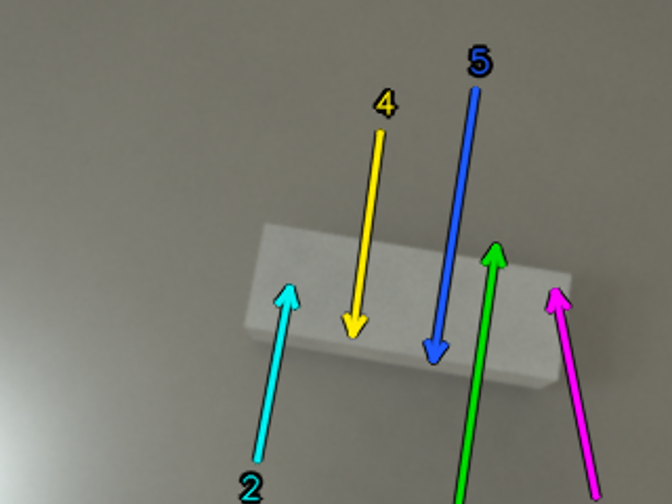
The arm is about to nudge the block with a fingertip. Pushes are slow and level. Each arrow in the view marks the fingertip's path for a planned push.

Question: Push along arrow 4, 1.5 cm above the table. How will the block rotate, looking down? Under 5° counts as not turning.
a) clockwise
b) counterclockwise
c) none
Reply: b
